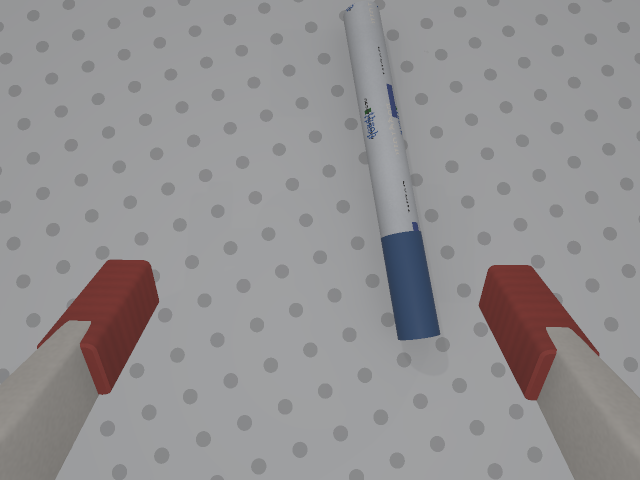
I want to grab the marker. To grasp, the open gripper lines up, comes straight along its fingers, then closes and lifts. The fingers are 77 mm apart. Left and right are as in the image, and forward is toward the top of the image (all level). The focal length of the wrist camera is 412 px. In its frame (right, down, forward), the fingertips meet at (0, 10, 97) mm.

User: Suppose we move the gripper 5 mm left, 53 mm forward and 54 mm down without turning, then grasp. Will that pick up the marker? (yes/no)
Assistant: no

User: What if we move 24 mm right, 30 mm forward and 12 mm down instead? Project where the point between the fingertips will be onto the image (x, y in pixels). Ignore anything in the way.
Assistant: (406, 178)

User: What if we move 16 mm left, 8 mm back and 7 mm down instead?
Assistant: (254, 319)

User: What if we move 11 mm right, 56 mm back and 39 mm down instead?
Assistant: (355, 474)

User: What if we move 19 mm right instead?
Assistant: (398, 284)
